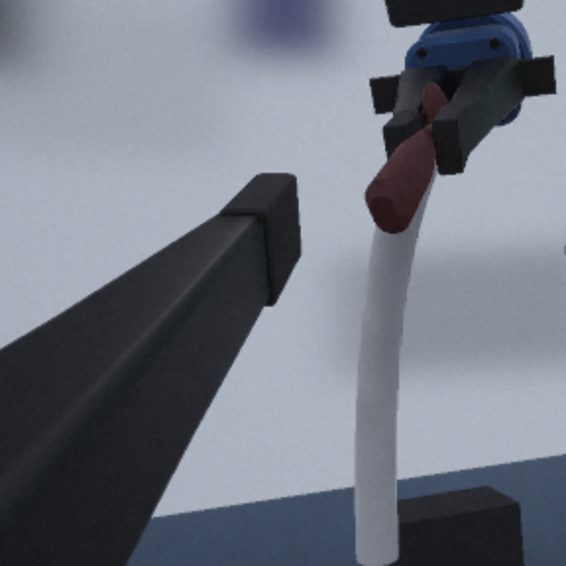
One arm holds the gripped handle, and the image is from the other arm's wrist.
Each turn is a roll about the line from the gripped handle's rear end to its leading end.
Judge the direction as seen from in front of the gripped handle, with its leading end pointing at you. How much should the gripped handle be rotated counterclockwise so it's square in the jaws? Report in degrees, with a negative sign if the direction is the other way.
-13

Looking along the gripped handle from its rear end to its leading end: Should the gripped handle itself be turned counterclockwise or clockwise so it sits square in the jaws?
Counterclockwise
